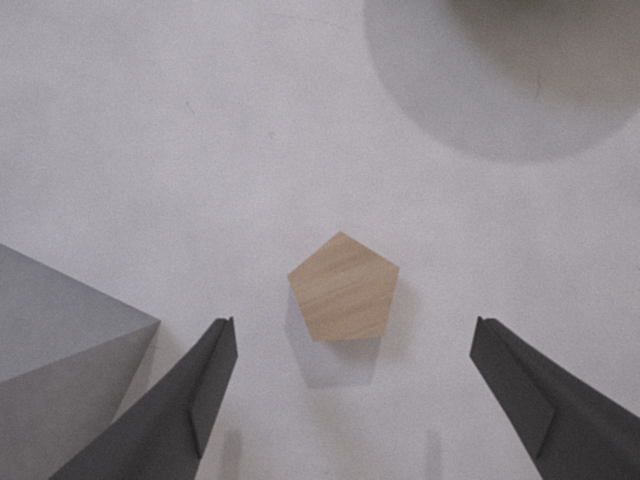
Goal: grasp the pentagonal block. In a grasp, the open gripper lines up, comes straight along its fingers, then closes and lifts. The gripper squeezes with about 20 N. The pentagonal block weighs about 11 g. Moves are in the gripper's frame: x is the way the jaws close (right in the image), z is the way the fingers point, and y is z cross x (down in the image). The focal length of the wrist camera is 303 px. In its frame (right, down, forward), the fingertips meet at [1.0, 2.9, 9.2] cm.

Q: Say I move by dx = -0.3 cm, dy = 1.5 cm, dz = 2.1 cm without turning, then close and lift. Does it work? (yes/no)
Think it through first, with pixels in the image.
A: Open fingertips: [246, 332] and [431, 331]
Their height above the table: 0.8 cm
Way in: clear.
The fingers overlap it by 0.9 cm from their tips.
Width at the pads: 2.9 cm
Once gripped, the pads press on it about 20° from head-on.
Weight: about 11 g
Center of mass: [343, 287]
The pads can hold that.
Answer: yes

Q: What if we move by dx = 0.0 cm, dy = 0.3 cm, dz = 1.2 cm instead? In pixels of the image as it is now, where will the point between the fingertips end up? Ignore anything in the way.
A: [350, 319]

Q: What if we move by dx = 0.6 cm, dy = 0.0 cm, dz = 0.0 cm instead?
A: [373, 335]

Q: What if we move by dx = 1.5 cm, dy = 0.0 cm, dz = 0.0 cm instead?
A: [403, 336]

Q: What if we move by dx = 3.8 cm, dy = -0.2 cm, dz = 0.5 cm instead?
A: [470, 319]

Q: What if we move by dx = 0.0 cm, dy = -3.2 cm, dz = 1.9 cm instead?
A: [351, 215]

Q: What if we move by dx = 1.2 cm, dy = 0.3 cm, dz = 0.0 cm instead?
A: [391, 345]

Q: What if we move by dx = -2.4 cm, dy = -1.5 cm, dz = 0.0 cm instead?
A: [273, 292]
